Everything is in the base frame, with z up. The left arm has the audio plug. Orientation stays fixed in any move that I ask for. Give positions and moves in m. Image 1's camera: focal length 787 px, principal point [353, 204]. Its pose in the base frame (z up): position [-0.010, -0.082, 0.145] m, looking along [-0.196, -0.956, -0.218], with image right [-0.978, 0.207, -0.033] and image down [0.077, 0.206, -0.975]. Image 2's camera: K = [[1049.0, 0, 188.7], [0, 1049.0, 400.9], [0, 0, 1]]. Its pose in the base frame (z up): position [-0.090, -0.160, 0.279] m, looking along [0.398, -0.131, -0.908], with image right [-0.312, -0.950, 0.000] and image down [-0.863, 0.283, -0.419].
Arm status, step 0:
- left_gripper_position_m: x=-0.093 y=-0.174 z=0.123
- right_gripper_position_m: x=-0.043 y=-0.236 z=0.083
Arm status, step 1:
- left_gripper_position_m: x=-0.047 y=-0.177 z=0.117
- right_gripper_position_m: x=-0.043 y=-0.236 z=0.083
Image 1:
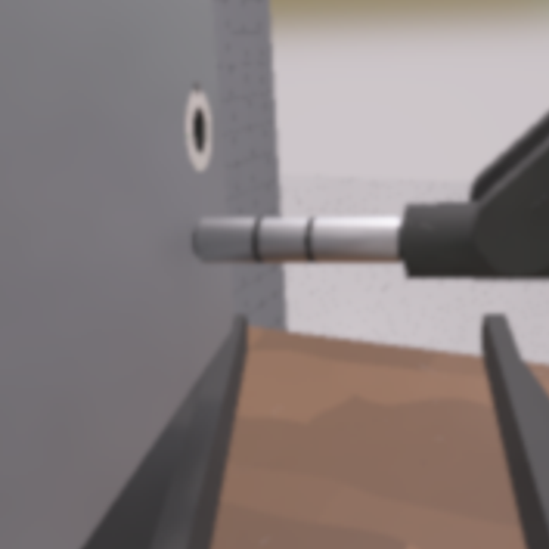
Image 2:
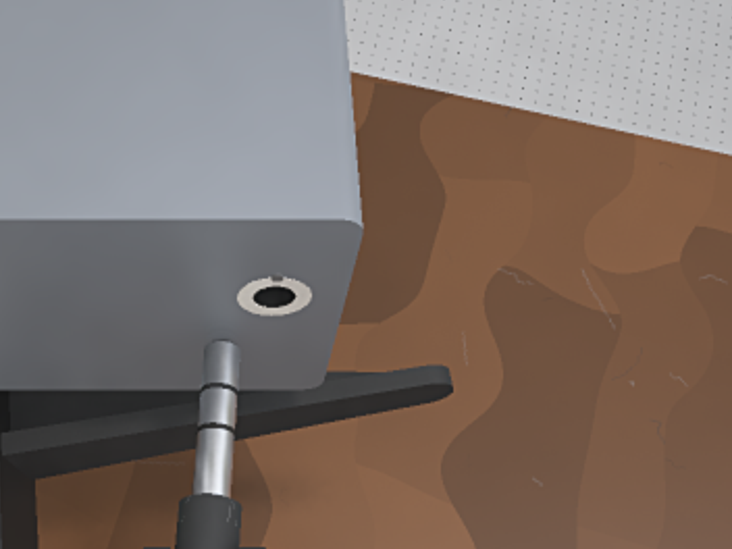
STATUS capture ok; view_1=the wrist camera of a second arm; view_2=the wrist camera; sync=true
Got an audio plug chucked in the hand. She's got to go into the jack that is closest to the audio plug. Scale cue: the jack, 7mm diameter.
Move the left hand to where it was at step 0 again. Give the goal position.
x=-0.093 y=-0.174 z=0.123
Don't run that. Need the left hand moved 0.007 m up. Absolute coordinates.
x=-0.047 y=-0.177 z=0.124
